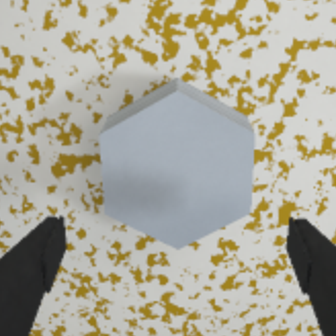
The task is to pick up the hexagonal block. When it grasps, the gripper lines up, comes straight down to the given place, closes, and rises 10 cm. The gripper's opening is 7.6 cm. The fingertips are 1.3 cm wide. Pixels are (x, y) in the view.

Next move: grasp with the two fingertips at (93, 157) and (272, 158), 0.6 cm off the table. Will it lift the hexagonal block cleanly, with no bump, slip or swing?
Yes.
